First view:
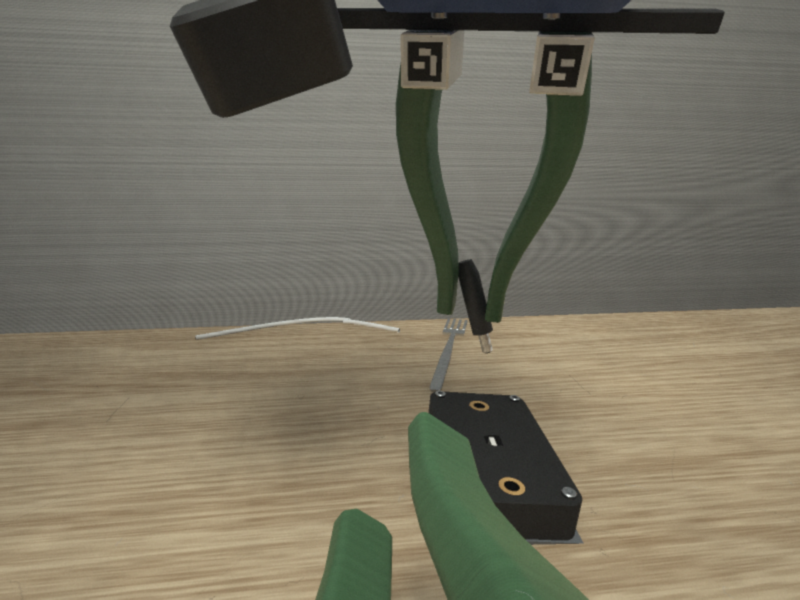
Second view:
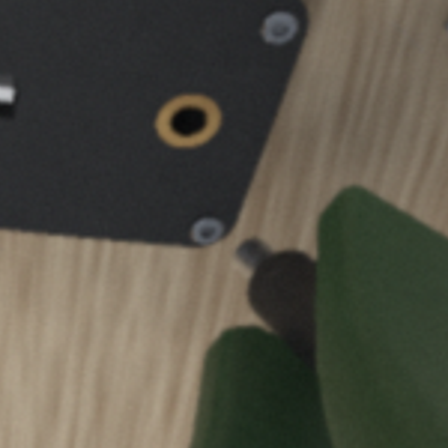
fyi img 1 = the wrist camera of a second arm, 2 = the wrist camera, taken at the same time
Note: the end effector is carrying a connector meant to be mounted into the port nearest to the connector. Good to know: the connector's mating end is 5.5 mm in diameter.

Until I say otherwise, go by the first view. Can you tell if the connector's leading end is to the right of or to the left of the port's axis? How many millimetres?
0.4 mm right
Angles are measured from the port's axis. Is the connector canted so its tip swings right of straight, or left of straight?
Right
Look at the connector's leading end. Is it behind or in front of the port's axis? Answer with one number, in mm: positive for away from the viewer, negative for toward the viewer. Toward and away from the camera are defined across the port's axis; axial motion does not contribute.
3.4
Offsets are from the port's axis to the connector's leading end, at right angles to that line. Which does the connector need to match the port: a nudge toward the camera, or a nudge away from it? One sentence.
It needs a nudge toward the camera.
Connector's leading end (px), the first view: [487, 352]
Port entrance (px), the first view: [479, 405]
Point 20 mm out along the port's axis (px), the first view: [484, 370]
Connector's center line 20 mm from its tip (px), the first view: [478, 315]
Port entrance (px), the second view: [188, 121]
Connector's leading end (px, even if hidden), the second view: [249, 253]
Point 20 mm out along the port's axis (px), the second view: [215, 203]
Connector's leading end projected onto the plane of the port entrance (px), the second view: [205, 129]
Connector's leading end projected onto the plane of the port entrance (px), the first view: [480, 402]
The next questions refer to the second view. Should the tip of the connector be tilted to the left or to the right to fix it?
The tip should be tilted to the right.
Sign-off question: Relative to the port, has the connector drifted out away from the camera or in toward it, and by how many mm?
Out away from the camera, 2.7 mm
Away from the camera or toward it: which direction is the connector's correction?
Toward the camera.
